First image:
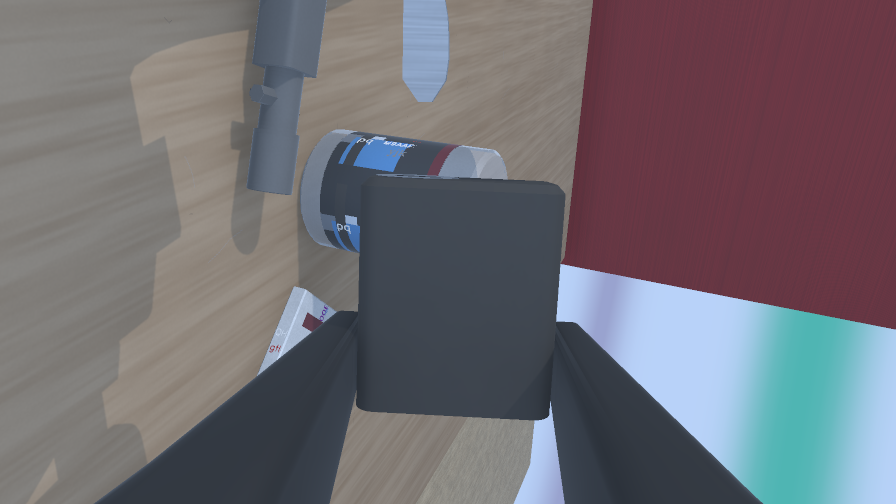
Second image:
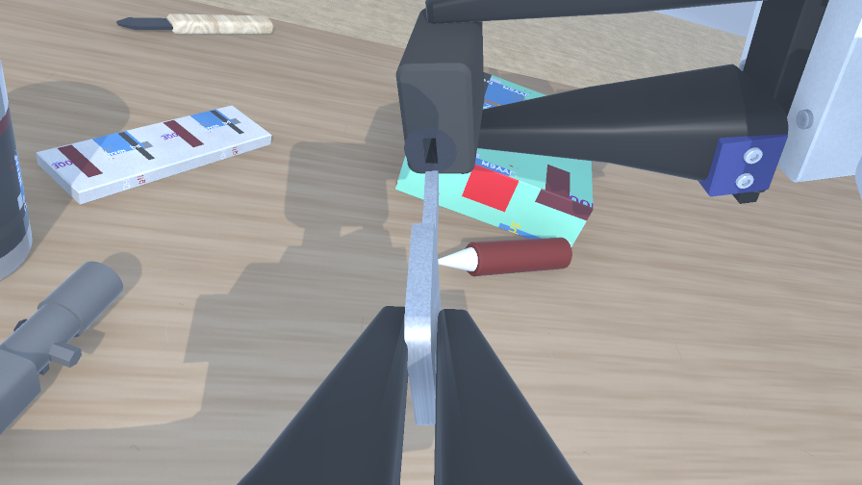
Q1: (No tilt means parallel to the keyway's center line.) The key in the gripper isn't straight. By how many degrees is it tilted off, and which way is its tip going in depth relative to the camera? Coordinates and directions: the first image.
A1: 6°, tip away from the camera

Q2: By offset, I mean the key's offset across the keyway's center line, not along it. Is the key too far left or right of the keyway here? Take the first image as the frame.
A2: right

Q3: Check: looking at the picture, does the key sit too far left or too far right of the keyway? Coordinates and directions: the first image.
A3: Too far right

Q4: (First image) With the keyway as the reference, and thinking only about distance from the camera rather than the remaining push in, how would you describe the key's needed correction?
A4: Further from the camera
